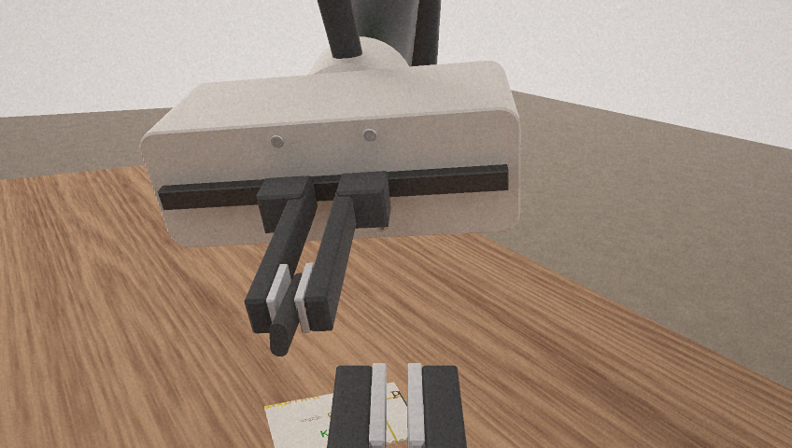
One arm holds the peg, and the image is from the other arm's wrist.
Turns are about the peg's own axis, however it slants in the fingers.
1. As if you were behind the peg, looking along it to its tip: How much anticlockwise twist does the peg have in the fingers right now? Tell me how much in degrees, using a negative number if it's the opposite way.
7.6
